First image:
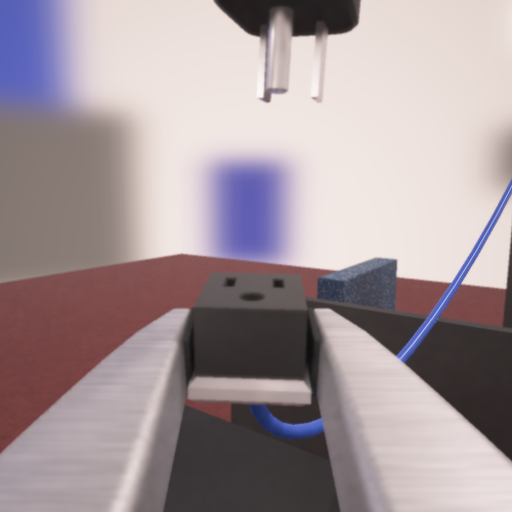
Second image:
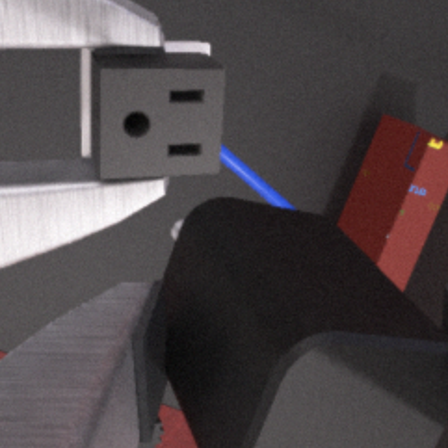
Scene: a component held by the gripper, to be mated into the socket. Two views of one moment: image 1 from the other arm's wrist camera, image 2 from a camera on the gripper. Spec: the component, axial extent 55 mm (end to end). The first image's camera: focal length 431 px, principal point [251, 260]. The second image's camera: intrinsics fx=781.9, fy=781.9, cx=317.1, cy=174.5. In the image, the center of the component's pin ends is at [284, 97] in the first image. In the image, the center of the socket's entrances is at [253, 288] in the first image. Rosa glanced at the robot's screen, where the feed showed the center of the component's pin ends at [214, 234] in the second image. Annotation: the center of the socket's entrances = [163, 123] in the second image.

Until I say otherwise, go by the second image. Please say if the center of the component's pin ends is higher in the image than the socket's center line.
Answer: no
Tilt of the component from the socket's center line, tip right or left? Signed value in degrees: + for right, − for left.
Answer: -2.5
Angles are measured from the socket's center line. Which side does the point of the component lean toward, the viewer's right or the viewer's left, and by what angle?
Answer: The viewer's left, 2.5°
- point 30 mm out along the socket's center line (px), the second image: [195, 170]
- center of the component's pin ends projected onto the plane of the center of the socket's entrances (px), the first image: [279, 289]
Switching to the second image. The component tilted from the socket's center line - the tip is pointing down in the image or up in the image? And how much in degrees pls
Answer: up, 2.5 degrees
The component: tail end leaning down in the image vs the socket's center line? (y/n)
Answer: yes
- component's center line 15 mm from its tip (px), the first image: [288, 23]
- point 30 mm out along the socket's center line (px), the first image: [254, 166]
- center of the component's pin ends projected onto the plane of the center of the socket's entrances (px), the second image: [162, 151]
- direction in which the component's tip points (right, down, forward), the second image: [-0.42, -0.39, 0.82]
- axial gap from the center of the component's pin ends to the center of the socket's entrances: 45 mm
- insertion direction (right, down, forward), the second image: [-0.38, -0.36, 0.86]
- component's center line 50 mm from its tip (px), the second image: [337, 414]
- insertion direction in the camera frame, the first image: [-0.01, 0.97, 0.25]
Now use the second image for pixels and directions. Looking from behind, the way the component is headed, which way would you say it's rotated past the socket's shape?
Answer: Clockwise.
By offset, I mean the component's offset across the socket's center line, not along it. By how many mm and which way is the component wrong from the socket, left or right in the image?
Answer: 1 mm left
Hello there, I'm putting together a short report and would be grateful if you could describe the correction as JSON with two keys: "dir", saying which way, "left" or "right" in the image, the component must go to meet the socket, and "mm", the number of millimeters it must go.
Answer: {"dir": "right", "mm": 1}
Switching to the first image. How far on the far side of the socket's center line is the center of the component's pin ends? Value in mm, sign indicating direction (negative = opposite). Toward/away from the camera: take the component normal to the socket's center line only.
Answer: 0
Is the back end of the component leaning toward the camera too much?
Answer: No
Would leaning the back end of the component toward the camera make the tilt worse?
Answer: No
